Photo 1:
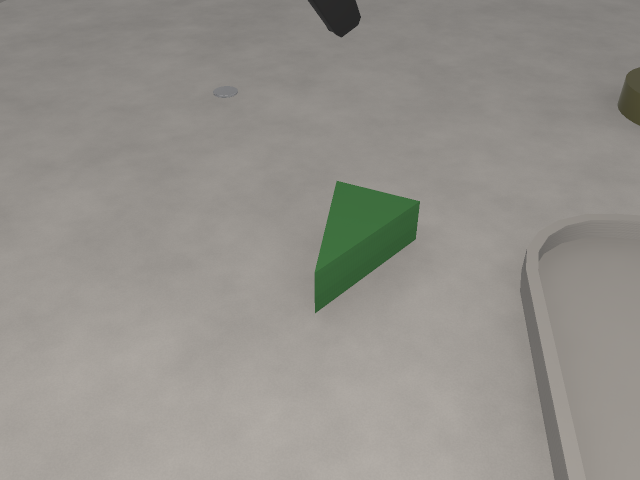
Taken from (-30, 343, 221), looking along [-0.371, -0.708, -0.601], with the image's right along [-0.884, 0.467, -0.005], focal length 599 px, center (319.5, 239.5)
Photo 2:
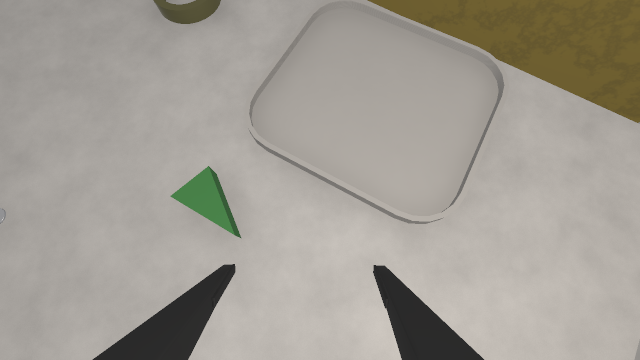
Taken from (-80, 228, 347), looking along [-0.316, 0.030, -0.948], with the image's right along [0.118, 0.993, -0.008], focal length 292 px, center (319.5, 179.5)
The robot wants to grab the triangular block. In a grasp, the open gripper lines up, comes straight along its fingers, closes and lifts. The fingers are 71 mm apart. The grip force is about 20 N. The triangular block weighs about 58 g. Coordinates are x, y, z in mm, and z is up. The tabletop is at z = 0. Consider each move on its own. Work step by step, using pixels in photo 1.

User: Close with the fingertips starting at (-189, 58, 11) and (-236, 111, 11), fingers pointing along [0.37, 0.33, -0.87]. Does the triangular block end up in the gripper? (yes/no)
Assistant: Open fingertips: (332, 196) and (441, 218)
Their height above the table: 11 mm
Way in: clear.
Between the pads: nothing. They close 7 mm to the side of it.
Answer: no

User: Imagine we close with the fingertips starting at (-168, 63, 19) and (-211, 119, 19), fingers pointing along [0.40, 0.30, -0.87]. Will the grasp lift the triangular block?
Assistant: Open fingertips: (306, 198) and (416, 225)
Their height above the table: 19 mm
Way in: clear.
The fingers overlap it by 12 mm from their tips.
Width at the pads: 50 mm
Once gripped, the pads press on it about 20° from head-on.
Weight: about 58 g
Center of mass: (358, 234)
The pads can hold that.
Answer: Yes

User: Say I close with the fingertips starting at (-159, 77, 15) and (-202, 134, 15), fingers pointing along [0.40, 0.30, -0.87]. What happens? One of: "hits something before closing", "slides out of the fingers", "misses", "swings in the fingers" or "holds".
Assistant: Open fingertips: (304, 218) and (418, 248)
Their height above the table: 15 mm
Way in: clear.
The fingers overlap it by 16 mm from their tips.
Width at the pads: 41 mm
Once gripped, the pads press on it about 20° from head-on.
Weight: about 58 g
Center of mass: (358, 234)
The pads can hold that.
Answer: holds
